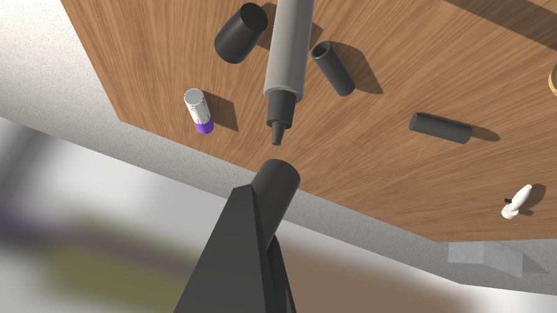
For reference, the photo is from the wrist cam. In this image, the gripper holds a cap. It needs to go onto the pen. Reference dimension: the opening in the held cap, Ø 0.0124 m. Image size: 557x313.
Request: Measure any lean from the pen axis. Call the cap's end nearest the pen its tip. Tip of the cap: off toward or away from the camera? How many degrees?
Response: Away, 28°
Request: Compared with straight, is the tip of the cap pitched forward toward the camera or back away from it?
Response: The tip is pitched back away from the camera.
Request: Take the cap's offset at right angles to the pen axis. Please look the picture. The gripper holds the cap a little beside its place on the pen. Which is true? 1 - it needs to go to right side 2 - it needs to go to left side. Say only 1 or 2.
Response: 2
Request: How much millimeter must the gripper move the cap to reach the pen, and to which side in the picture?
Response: 3.3 mm to the left
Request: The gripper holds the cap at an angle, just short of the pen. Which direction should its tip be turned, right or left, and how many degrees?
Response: Left, 17 degrees
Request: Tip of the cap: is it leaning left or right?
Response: Right.
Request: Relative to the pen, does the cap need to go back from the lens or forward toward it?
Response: Back from the lens, 2.3 mm.
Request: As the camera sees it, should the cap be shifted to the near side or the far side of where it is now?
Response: the far side
